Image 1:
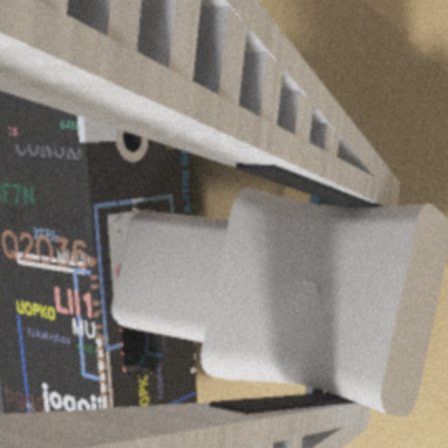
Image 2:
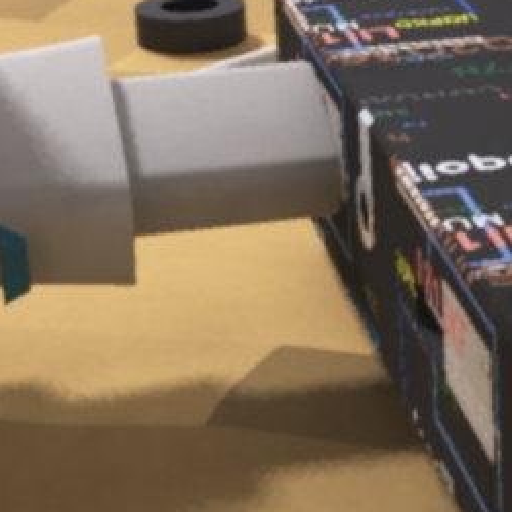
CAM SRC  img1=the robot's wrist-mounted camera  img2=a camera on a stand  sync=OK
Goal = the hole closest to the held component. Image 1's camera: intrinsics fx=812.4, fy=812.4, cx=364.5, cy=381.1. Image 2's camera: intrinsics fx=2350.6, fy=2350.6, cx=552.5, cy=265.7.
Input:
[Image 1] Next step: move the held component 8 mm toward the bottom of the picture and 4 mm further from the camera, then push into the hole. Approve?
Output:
No. Roll the held component 22.6 deg anticlockwise, as seen from its tail end. Then make that move, and slide it straight in.

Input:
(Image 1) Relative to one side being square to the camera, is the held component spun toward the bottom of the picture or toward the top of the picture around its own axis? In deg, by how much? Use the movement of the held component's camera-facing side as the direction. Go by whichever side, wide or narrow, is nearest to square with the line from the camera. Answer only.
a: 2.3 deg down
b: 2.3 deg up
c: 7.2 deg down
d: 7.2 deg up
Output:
d

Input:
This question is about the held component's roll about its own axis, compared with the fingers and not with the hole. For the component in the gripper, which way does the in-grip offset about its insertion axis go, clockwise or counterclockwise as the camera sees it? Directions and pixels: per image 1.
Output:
clockwise

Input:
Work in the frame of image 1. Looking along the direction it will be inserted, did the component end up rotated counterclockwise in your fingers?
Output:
No
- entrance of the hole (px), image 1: (143, 314)
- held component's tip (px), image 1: (136, 269)
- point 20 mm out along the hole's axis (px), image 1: (231, 330)
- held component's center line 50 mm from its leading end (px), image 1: (385, 307)
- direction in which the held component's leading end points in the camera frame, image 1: [-0.88, -0.18, 0.43]
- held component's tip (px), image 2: (324, 136)
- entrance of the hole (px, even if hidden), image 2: (313, 124)
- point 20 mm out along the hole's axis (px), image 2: (141, 142)
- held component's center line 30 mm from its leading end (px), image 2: (55, 164)
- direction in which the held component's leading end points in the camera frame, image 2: [0.96, -0.11, 0.24]
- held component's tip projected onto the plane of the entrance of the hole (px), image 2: (326, 136)
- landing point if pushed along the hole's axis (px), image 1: (135, 269)

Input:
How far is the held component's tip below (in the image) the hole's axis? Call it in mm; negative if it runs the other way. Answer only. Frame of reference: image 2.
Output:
+2

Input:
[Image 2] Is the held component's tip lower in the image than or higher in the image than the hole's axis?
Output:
lower
